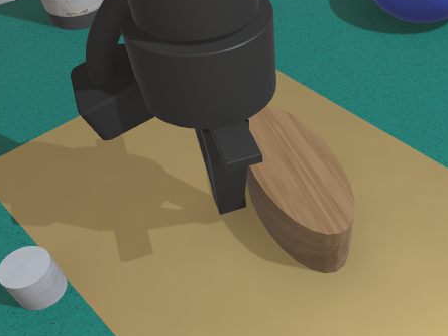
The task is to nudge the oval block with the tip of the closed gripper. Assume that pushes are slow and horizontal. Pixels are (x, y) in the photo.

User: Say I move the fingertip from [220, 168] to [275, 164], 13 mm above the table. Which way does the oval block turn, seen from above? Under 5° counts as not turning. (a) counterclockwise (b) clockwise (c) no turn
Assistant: b
